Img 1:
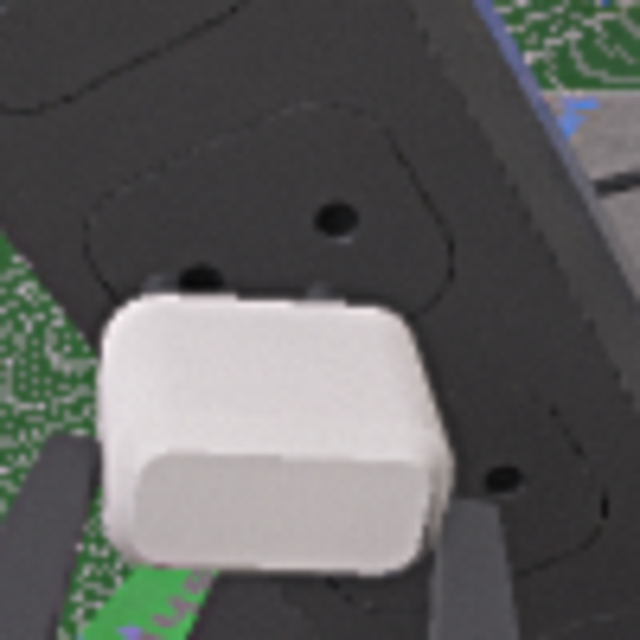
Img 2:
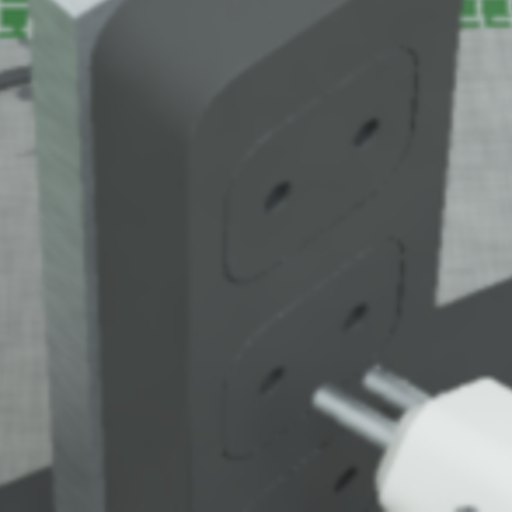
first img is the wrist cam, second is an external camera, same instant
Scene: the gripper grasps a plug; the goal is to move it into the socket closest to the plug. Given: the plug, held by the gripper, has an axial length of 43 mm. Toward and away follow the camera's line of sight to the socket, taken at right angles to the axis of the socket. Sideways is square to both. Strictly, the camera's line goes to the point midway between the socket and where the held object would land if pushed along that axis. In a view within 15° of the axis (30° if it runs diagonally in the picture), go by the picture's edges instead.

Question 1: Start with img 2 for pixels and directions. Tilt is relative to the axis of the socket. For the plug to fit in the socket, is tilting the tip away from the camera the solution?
Yes
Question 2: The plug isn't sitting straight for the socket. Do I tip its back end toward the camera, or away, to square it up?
Toward
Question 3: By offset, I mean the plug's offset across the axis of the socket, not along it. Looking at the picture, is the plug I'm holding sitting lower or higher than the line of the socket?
lower
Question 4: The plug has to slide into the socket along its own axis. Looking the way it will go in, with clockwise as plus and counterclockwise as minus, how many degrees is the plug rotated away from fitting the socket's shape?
+38°
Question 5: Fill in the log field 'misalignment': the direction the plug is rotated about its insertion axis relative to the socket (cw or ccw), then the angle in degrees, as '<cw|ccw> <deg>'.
cw 38
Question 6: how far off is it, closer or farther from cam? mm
closer, 2.2 mm
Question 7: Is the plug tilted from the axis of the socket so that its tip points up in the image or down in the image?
down
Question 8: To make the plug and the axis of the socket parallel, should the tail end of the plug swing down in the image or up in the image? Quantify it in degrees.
down, 10°
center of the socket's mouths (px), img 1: (269, 253)
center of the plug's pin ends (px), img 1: (242, 293)
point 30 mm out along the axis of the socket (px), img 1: (248, 407)
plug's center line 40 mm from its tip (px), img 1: (278, 493)
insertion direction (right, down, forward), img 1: [0.05, -0.64, 0.77]
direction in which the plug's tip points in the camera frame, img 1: [-0.12, -0.56, 0.82]
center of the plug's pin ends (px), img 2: (343, 384)
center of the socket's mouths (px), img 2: (314, 349)
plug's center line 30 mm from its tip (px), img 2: (499, 479)
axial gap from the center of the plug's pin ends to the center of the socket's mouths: 9.0 mm
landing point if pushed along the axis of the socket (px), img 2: (305, 350)
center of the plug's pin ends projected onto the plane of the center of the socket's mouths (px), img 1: (248, 251)
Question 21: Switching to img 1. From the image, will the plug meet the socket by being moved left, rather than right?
No
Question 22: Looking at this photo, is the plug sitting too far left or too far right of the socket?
It's sitting too far left.
